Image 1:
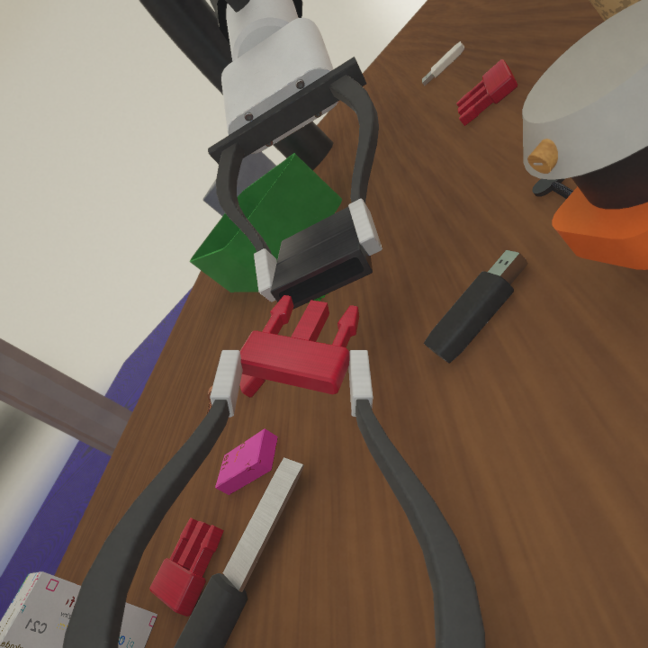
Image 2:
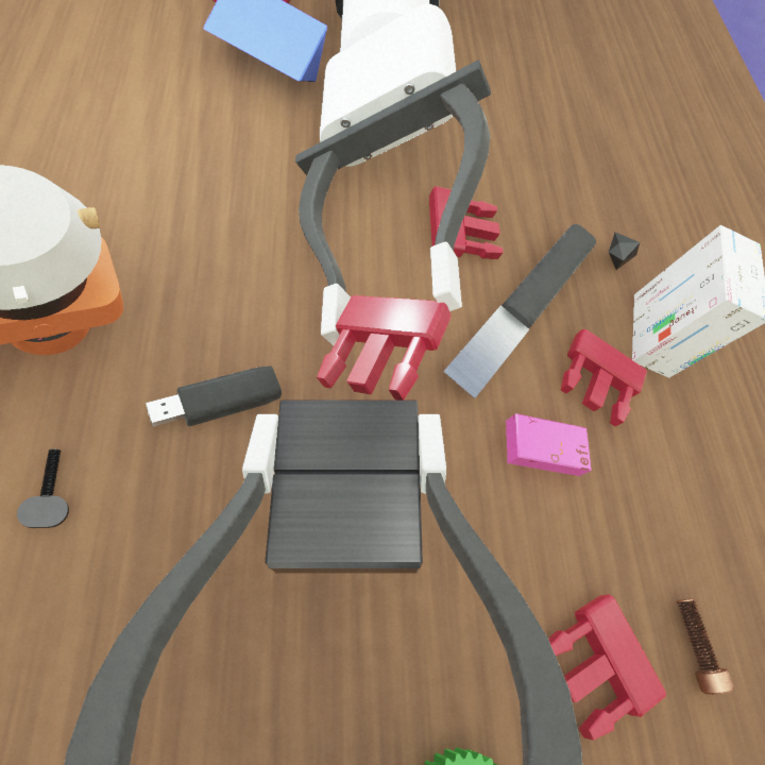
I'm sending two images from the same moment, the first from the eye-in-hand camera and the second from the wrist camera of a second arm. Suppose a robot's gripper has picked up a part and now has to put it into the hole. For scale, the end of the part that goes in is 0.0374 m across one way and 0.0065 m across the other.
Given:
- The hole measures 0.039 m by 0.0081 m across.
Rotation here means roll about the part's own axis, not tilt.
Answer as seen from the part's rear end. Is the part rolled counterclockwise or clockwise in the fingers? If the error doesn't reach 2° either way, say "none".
counterclockwise
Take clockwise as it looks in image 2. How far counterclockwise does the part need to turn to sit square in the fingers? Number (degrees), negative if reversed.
9
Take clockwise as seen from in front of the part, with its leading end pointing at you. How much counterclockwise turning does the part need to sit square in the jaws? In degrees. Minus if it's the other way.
9
